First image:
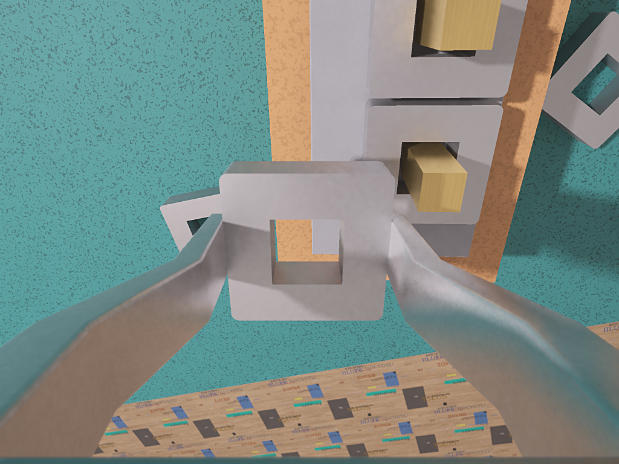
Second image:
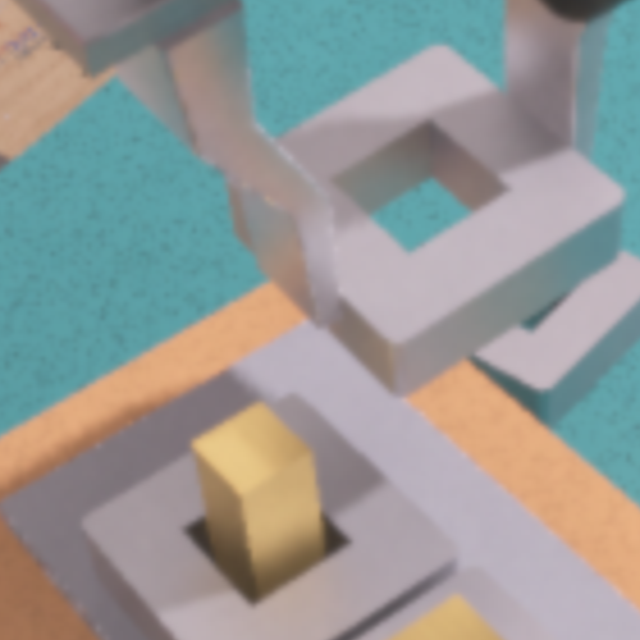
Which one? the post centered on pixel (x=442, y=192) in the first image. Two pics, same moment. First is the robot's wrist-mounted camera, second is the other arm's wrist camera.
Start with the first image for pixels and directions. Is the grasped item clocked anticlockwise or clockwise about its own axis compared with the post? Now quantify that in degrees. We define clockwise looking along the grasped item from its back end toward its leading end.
1° clockwise
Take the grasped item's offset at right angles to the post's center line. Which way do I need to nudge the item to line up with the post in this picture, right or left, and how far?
Right, 42.6 mm
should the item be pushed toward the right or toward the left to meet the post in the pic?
toward the right
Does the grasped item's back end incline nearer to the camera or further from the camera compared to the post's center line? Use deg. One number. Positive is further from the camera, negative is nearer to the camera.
-4
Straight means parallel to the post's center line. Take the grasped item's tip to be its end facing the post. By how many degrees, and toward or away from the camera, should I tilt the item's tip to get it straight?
4 degrees, toward the camera.
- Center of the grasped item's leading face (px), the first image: [307, 232]
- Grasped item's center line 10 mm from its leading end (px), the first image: [307, 246]
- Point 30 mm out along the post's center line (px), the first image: [473, 241]
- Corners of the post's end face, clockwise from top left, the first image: [423, 172], [467, 172], [460, 212], [417, 211]
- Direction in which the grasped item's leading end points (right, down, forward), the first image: [0.00, -0.39, 0.92]
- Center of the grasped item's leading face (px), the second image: [422, 242]
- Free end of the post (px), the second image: [251, 447]
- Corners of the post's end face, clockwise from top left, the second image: [191, 443], [261, 401], [311, 451], [241, 495]
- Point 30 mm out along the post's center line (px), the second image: [228, 309]
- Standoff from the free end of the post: 9.9 mm
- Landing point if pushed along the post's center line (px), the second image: [425, 286]
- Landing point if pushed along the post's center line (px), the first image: [308, 218]
